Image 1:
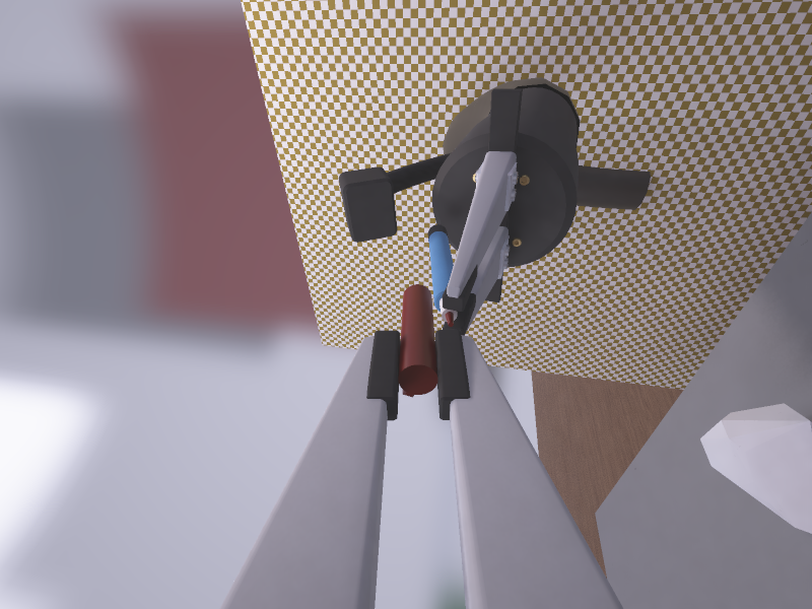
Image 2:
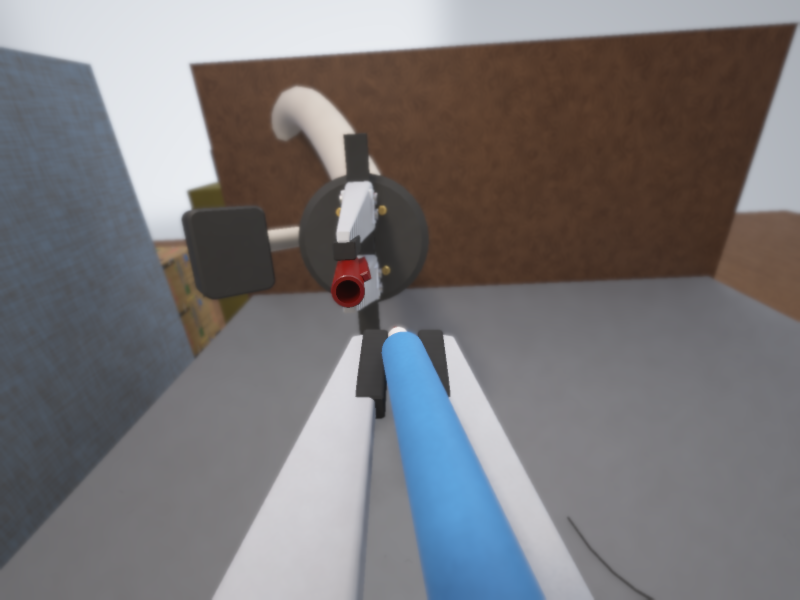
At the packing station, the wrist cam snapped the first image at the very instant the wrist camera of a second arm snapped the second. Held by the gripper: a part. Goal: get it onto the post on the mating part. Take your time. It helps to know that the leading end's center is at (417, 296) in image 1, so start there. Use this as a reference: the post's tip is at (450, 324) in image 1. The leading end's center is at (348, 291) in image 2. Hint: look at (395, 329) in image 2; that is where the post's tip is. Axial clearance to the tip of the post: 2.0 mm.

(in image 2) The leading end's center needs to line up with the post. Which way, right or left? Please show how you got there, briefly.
Leading end at (348, 291), post at (395, 329)
Gap along the axis ≈ 2.0 mm
Pushed straight on, it lands at (348, 293)
Its miss has a component of 40.8 px left
Scale that way ≈ 3.75 px/mm
Offset = 40.8 / 3.75 = 10.9 mm
Answer: Right
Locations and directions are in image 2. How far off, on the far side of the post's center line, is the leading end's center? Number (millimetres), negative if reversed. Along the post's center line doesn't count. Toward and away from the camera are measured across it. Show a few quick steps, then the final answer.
Image 2: leading end at (348, 291), post at (395, 329)
Image 1: leading end at (417, 296), post at (450, 324)
Let g be the gap along the axis, d the offset away from image 2's camera, and s the offset to the right in image 2
s ≈ -10.9 mm
In image 2 it looks 13.5 mm out along the axis: 0.35 g - 0.92 d - 0.14 s = 13.5
In image 1 it looks -10.2 mm out along the axis: 0.56 g + 0.21 d + 0.8 s = -10.2
Solving: g = 2.0 mm, d = -12.3 mm
Answer: -12.3
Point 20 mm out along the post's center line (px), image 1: (456, 362)
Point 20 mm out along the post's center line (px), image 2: (388, 308)
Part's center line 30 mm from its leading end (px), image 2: (349, 271)
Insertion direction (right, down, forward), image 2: [0.13, 0.26, -0.96]
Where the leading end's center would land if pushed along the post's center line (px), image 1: (417, 293)
